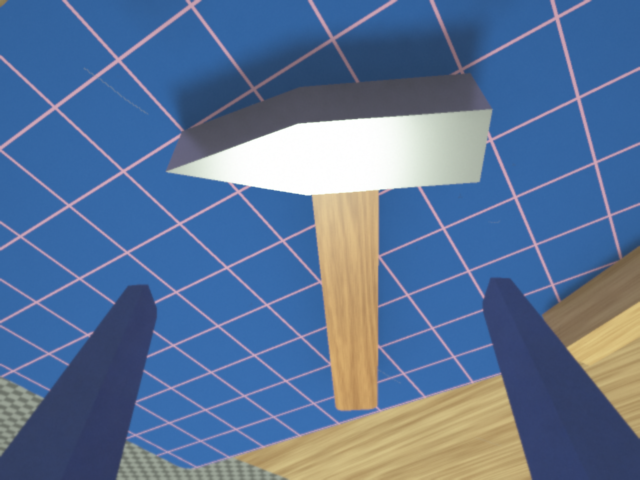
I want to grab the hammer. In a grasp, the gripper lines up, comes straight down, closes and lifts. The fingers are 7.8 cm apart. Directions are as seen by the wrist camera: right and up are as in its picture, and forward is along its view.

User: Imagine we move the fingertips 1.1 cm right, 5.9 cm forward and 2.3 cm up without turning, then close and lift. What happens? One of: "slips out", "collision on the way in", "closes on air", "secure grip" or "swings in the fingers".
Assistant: secure grip
